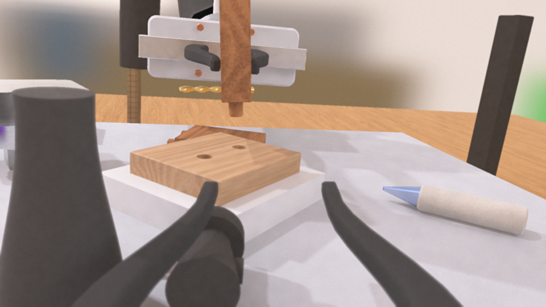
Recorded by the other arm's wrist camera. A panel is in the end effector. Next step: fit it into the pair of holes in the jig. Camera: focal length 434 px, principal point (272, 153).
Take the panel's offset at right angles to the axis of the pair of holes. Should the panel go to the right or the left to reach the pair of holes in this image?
The left

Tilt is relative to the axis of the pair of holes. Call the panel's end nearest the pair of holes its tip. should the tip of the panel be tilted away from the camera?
yes

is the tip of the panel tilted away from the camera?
no

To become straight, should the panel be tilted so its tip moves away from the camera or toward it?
It should be tilted so its tip moves away from the camera.

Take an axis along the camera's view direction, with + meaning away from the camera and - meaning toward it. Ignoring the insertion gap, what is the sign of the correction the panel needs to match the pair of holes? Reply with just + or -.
-

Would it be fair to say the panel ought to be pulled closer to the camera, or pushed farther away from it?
pulled

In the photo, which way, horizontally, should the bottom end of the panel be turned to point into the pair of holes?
Left

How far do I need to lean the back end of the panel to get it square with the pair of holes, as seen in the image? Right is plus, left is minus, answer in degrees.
5°

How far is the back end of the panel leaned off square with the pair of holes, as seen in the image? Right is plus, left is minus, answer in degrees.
-5°
